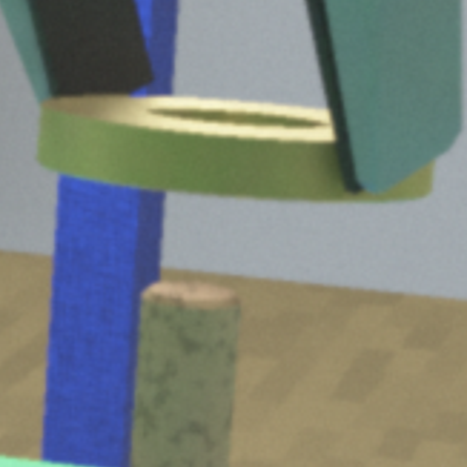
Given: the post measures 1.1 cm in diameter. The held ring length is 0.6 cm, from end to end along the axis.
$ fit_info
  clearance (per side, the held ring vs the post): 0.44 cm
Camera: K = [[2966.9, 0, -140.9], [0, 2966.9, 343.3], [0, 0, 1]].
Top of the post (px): (192, 290)
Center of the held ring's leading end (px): (232, 176)
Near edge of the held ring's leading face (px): (232, 198)
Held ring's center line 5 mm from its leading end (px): (236, 130)
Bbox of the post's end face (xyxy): [149, 281, 234, 299]
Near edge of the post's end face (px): (191, 299)
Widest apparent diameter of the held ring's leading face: 395 px
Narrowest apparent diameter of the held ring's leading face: 41 px
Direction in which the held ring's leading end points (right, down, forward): [-0.07, 0.98, 0.17]
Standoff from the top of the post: 13.8 mm
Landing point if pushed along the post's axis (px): (223, 301)
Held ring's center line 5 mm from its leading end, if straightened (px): (235, 131)
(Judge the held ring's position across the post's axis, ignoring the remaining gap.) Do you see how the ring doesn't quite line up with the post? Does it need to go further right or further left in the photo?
It needs to go further left.
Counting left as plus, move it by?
3.5 mm
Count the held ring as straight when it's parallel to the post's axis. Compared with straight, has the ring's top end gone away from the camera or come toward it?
Away
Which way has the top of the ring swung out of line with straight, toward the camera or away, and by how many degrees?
Away from the camera, 3.7°
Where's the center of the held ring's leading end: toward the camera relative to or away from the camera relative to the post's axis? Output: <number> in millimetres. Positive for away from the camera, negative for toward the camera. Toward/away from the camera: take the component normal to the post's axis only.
-4.3
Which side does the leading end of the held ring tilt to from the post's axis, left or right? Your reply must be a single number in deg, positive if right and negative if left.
-0.8
